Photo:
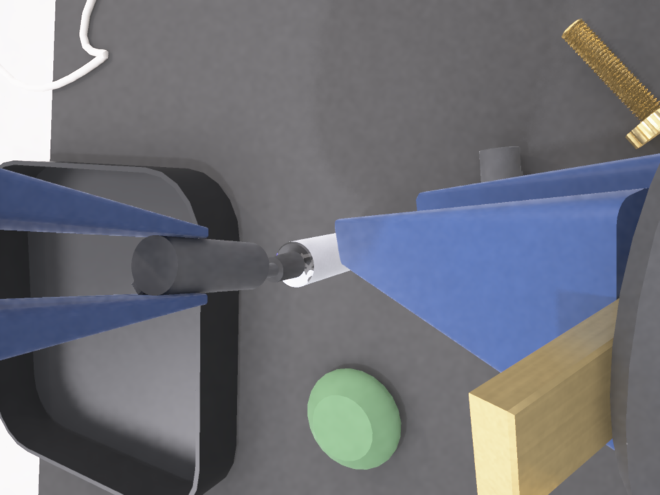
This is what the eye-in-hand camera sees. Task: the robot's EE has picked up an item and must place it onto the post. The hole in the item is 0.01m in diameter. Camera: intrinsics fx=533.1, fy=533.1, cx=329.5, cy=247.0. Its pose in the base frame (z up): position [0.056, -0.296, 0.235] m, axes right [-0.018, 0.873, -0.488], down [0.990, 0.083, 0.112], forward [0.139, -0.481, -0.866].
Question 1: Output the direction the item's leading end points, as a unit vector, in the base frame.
[0.15, -0.07, -0.99]

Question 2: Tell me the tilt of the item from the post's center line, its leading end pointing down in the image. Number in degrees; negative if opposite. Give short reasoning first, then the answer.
Leading end at (249, 265)
30 mm back along its center line: (180, 265)
If it were straight, that would be at (173, 283)
The difference has a component of 15.7 px up in the image
At about 4.1 px/mm, that's 15.7 / 4.1 = 3.8 mm
Its back end leans asin(3.8 / 30) = 7° that way, so its leading end points down in the image
So: 7

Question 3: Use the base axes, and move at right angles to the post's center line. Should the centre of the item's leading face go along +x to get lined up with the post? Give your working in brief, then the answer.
Move down in the image ≈ 2.8 mm, along [0.96, 0.29, 0.00]
Move farther from the camera ≈ 2.8 mm, along [0.29, -0.96, 0.00]
x: 2.8 × 0.96 + 2.8 × 0.29 = 3.5 mm
So: yes

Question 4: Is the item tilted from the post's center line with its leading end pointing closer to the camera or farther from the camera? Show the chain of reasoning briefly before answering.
If it were straight, the item would be seen about 39° from end-on
It's seen about 33° from end-on
Its back end leans 39 - 33 = 6° closer to the camera, so its leading end points farther from the camera
So: farther

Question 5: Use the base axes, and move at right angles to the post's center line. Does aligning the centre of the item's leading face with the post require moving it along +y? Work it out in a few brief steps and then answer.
Move down in the image ≈ 2.8 mm, along [0.96, 0.29, 0.00]
Move farther from the camera ≈ 2.8 mm, along [0.29, -0.96, 0.00]
y: 2.8 × 0.29 + 2.8 × -0.96 = -1.9 mm
So: no

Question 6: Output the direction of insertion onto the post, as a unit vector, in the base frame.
[0.00, 0.00, -1.00]

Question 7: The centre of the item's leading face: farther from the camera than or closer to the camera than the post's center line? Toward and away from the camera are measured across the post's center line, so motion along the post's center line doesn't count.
closer

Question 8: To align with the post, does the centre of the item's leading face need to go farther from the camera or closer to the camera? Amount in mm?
2.8 mm farther
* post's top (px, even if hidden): (257, 273)
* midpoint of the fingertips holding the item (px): (192, 265)
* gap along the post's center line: 6.3 mm
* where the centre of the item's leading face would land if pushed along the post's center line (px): (262, 263)
